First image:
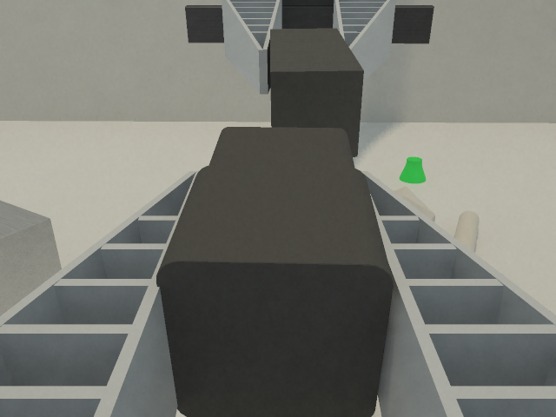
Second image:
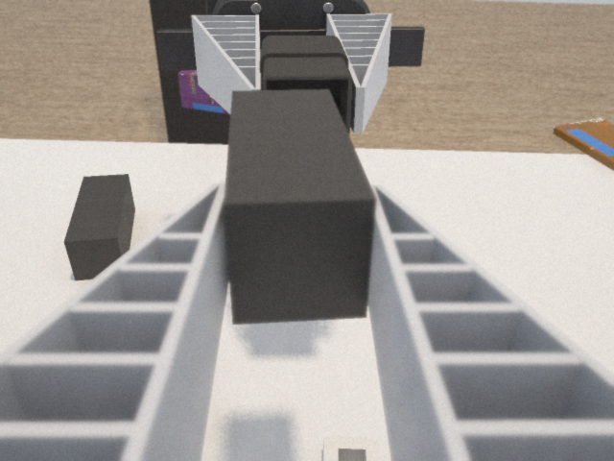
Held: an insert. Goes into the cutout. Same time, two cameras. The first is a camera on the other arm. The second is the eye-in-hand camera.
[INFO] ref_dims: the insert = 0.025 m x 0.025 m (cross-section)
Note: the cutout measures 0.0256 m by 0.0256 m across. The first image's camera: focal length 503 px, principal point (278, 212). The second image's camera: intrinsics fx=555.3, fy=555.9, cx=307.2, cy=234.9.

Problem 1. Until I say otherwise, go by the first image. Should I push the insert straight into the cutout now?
Not yet. Swing the insert's tail end 3° right, pivoting on its tip. Shift the insert 8.5 mm left and 5.6 mm to the far side. Then guide it straight in.
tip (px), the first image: (315, 116)
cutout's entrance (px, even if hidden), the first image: (283, 183)
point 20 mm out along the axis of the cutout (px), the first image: (285, 150)
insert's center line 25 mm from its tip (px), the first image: (309, 90)
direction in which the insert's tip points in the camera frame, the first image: [0.02, 0.50, -0.87]
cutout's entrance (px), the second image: (307, 119)
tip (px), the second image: (281, 136)
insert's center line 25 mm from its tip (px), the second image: (287, 175)
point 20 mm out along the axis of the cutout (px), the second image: (310, 142)
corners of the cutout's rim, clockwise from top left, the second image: (266, 80), (348, 79), (345, 155), (268, 157)
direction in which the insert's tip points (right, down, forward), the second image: [-0.09, -0.51, 0.85]
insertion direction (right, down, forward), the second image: [-0.04, -0.51, 0.86]
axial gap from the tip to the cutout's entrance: 30.2 mm
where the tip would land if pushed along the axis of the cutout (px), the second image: (281, 101)
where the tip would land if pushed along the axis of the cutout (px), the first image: (319, 161)

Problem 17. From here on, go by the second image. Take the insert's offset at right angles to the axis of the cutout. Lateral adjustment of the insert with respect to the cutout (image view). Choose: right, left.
Right

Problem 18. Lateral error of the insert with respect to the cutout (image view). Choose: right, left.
Left
